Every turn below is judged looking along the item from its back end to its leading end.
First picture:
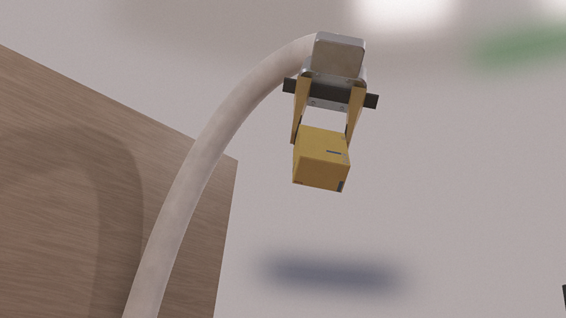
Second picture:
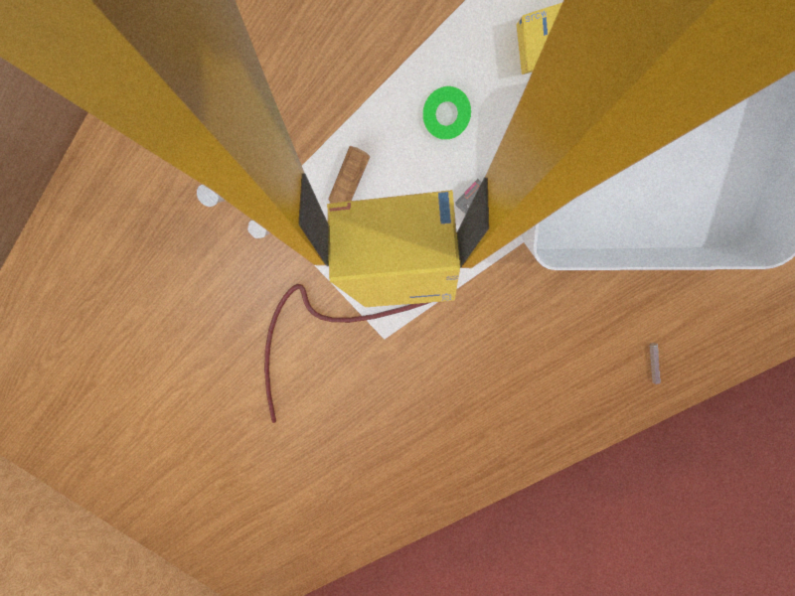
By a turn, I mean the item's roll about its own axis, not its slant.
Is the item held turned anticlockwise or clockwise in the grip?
anticlockwise

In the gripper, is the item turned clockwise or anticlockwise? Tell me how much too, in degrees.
4° anticlockwise
